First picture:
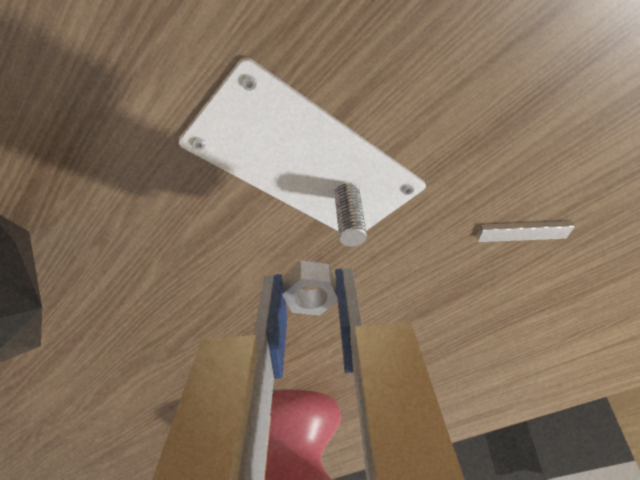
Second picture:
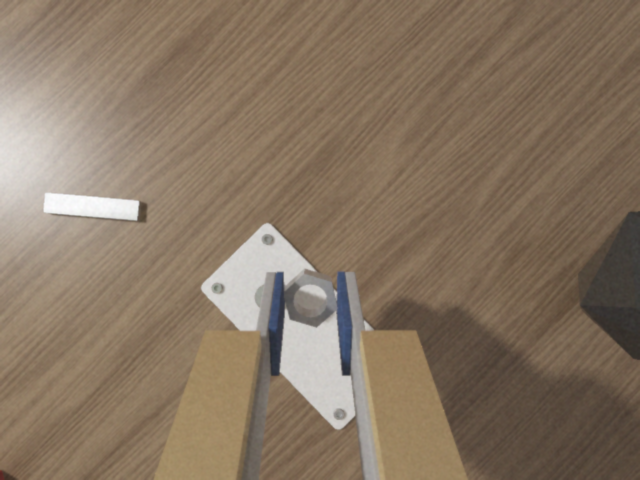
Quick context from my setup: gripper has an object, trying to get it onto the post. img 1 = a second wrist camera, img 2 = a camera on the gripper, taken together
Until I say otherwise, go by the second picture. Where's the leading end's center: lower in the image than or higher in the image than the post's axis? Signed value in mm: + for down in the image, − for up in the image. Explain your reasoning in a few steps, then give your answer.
Leading end at (310, 293), post at (267, 297)
Gap along the axis ≈ 13.7 mm
Pushed straight on, it lands at (310, 291)
Its miss has a component of 6.3 px up in the image
Scale that way ≈ 2.71 px/mm
Offset = 6.3 / 2.71 = 2.3 mm
Final answer: -2.3

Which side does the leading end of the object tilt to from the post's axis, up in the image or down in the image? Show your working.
Leading end at (310, 293)
10 mm back along its center line: (310, 302)
If it were straight, that would be at (310, 296)
The difference has a component of 6.0 px down in the image
At about 3.15 px/mm, that's 6.0 / 3.15 = 1.9 mm
Its rear end leans asin(1.9 / 10) = 11° that way, so its leading end points up in the image
Final answer: up

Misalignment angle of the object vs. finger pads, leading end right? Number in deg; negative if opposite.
0

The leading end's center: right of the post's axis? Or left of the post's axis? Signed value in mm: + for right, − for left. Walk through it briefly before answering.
Leading end at (310, 293), post at (267, 297)
Gap along the axis ≈ 13.7 mm
Pushed straight on, it lands at (310, 291)
Its miss has a component of 43.3 px right
Scale that way ≈ 2.71 px/mm
Offset = 43.3 / 2.71 = 16.0 mm
Final answer: +16.0
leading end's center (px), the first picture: (309, 279)
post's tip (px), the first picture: (353, 238)
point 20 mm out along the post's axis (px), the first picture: (359, 286)
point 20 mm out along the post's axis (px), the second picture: (261, 302)
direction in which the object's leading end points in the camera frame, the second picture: [0.01, -0.16, 0.99]
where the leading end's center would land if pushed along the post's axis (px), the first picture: (307, 246)

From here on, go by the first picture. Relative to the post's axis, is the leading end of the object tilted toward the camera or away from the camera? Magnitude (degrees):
away, 11 degrees

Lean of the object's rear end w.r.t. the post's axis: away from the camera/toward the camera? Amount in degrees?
toward, 11 degrees
